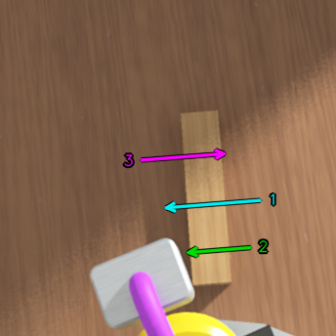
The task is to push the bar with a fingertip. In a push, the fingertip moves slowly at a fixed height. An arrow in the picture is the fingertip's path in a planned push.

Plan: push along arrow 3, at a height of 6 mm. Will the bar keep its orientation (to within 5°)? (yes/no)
no

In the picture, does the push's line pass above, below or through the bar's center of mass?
Above it

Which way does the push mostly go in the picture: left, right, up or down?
right

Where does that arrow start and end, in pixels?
From (141, 160) to (223, 153)
